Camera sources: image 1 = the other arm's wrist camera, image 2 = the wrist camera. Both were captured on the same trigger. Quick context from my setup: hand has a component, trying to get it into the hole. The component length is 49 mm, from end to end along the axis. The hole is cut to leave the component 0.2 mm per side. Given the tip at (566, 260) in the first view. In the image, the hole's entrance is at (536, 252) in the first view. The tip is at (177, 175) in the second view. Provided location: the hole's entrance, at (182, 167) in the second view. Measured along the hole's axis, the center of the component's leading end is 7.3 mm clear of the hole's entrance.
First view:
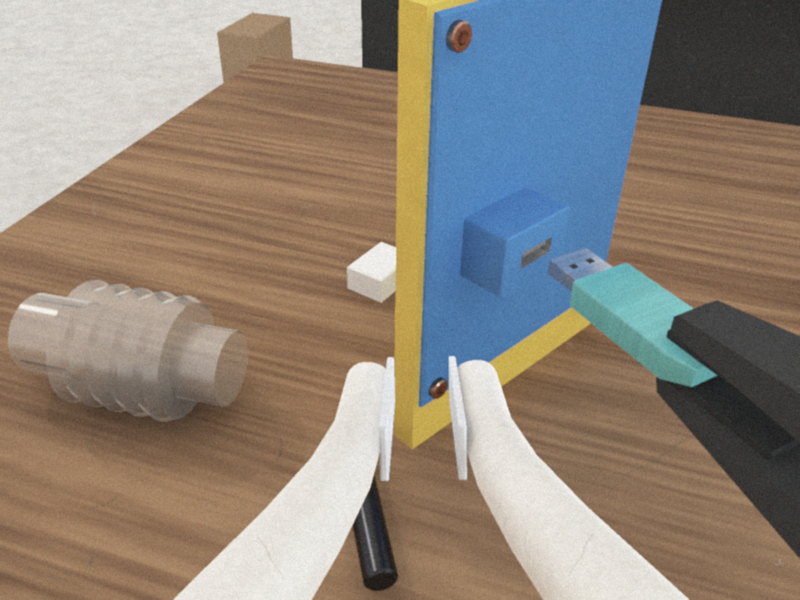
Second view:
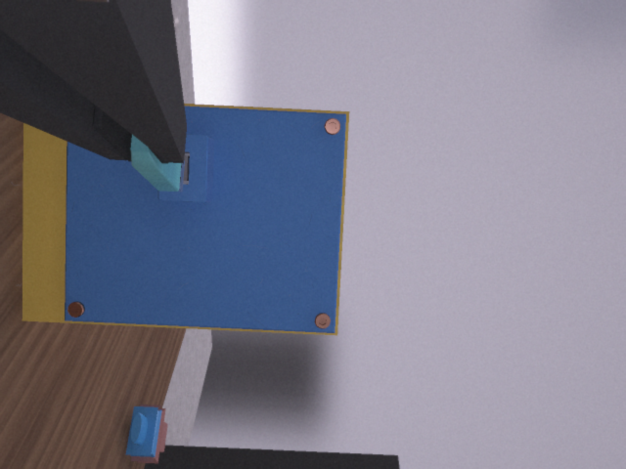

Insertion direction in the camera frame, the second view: [-0.01, -0.08, 1.00]
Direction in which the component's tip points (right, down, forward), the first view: [-0.49, -0.52, 0.70]
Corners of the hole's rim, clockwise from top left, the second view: (176, 151), (189, 152), (188, 184), (175, 183)
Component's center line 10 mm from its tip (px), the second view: (171, 168)
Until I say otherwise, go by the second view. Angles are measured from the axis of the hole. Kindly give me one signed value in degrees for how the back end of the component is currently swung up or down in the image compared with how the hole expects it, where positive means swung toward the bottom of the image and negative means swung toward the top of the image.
-14°
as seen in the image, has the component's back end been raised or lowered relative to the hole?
it's been raised.
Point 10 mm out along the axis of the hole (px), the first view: (567, 268)
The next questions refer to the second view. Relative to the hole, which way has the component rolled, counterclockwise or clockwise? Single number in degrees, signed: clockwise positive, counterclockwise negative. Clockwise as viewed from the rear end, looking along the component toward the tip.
0
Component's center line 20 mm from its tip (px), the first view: (619, 300)
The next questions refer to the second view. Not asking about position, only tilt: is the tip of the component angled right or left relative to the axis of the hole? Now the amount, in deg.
1° left
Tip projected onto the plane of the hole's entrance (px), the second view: (182, 176)
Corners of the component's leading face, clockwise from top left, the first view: (548, 258), (585, 246), (582, 261), (546, 273)
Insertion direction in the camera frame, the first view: [-0.68, -0.44, 0.58]
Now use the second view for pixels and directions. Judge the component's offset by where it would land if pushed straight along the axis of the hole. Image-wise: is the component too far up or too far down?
Too far down
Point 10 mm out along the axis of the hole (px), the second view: (176, 167)
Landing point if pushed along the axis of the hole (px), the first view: (543, 248)
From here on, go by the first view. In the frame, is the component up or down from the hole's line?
It's up from the line in the frame.
